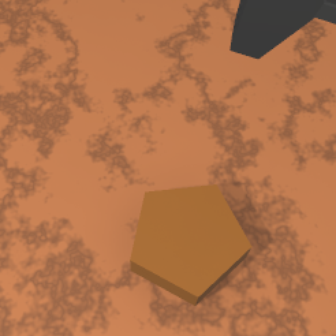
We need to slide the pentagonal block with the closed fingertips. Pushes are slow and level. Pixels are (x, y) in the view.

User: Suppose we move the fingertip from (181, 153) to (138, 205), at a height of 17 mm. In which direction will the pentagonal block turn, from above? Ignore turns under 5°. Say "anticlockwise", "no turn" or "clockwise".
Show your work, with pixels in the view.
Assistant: In the view, it goes mostly down.
The center of mass is at (187, 240).
The push's line passes left of the center of mass.
Pushing down, left of the center of mass, turns it counterclockwise.
Answer: anticlockwise
